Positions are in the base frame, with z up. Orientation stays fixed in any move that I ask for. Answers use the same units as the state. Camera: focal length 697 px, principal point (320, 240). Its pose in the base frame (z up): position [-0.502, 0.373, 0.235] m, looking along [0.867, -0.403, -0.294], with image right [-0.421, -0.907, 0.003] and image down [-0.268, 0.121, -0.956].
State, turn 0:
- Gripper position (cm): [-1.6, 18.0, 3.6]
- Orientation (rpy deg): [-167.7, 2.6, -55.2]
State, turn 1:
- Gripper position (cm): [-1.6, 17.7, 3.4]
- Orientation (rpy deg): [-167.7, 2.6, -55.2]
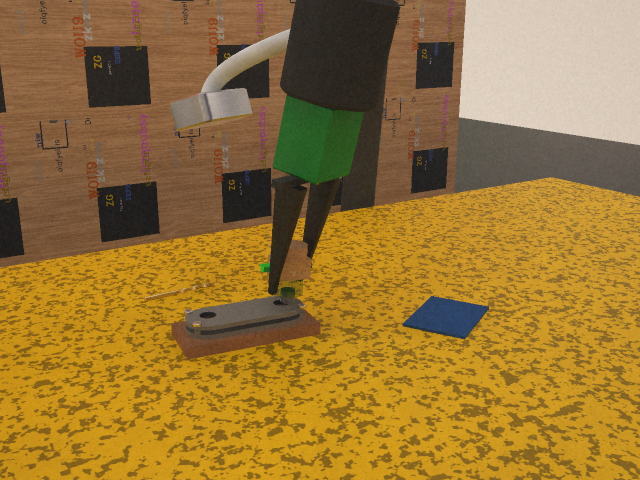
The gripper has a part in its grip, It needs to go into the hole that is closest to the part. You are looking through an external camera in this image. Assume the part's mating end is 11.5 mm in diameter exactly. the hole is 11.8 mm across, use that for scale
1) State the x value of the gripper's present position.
-1.6 cm
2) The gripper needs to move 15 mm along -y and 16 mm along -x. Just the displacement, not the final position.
[-1.6, -1.5, 0.0]
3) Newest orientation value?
[-167.7, 2.6, -55.2]
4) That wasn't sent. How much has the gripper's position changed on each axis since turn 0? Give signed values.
[0.0, -0.3, -0.2]
